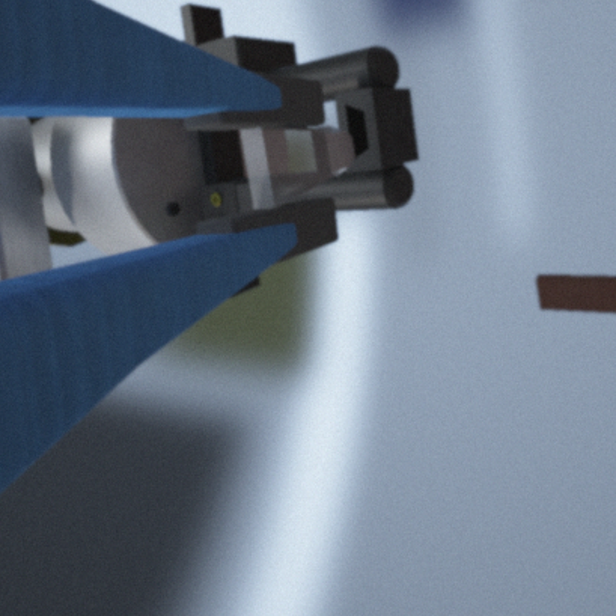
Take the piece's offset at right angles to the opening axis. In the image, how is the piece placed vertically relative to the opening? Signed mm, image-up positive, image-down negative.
-3.9 mm
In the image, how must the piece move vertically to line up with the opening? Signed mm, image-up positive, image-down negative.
+3.9 mm
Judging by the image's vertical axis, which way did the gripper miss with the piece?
Down
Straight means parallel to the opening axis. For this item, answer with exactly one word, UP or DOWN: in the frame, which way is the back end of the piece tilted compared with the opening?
DOWN
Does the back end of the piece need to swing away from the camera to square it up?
No
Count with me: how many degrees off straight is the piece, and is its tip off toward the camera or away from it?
3 degrees, toward the camera.
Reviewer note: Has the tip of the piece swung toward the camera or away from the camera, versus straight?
The tip has swung 3° toward the camera.
